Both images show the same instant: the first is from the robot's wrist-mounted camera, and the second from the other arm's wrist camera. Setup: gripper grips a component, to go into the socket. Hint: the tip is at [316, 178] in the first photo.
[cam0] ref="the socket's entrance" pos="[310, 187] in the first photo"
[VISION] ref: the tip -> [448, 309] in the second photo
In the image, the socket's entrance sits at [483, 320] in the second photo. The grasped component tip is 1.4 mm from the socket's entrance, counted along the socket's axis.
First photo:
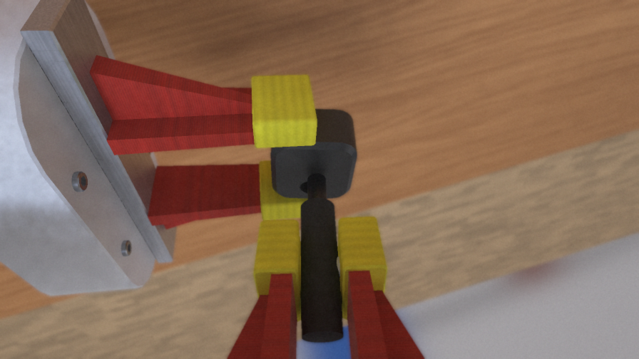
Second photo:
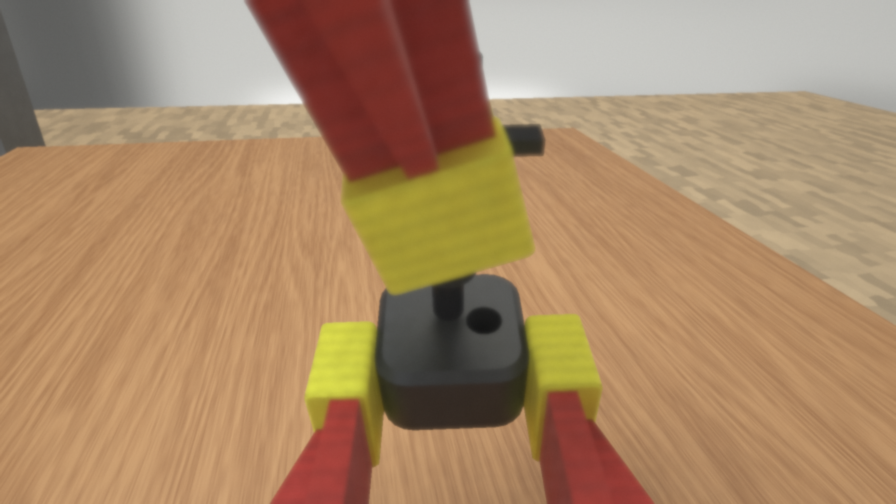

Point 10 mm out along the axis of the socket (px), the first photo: [310, 213]
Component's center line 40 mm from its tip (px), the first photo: [321, 306]
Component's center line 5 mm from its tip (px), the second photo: [448, 290]
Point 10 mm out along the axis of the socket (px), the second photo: [484, 281]
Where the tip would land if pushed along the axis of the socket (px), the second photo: [448, 314]
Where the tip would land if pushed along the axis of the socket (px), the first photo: [316, 175]
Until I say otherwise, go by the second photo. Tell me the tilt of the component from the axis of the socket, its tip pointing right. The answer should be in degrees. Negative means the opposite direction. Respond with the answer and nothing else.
-1
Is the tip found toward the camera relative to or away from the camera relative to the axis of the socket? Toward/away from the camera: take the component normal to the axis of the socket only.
Away
